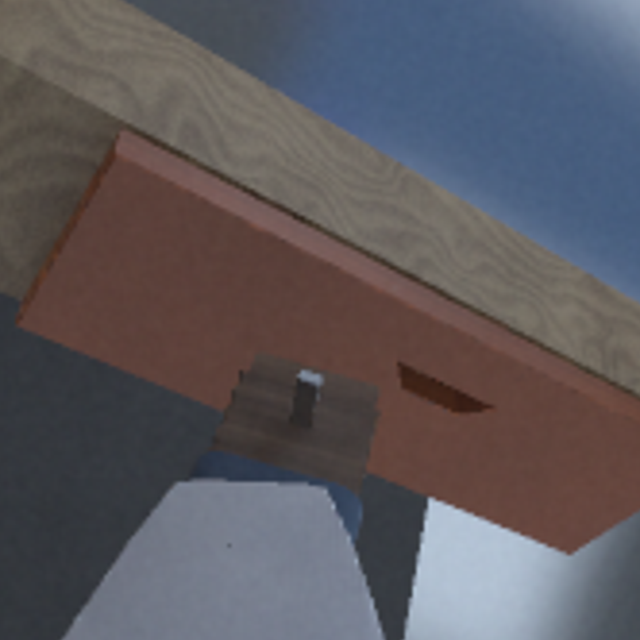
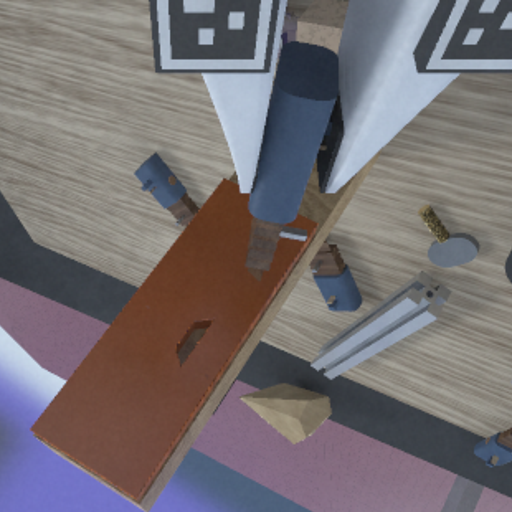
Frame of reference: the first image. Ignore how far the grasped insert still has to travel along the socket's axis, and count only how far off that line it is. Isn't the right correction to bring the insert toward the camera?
No

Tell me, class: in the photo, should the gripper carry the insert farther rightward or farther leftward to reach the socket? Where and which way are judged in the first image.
It should carry it farther rightward.

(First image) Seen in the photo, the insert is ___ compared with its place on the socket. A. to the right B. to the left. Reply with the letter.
B

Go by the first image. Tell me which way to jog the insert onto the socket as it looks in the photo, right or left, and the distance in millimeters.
Right, 18.5 millimeters

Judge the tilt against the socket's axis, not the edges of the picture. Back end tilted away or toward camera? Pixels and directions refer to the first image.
toward

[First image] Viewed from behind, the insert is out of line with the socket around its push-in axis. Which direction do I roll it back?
Clockwise

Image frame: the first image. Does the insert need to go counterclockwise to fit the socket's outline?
No

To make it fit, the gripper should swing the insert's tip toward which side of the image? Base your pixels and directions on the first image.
Left

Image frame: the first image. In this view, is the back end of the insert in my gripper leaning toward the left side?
Yes
